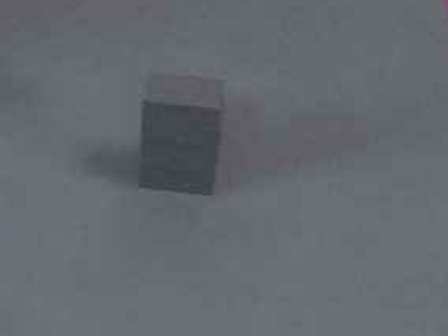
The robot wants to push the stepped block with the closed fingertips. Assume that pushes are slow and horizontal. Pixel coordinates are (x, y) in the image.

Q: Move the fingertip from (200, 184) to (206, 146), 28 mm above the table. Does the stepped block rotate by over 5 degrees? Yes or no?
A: Yes
